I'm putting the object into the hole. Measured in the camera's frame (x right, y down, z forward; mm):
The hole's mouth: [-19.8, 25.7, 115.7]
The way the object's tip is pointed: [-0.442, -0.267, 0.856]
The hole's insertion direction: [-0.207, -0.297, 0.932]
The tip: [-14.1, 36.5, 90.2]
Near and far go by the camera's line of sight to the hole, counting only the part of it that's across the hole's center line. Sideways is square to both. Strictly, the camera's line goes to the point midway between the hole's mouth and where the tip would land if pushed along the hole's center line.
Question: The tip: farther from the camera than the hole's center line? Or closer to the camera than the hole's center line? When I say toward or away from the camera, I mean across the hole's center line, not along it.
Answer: Farther
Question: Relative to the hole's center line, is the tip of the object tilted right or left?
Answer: Left
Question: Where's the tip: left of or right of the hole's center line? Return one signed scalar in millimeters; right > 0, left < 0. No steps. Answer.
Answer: 0
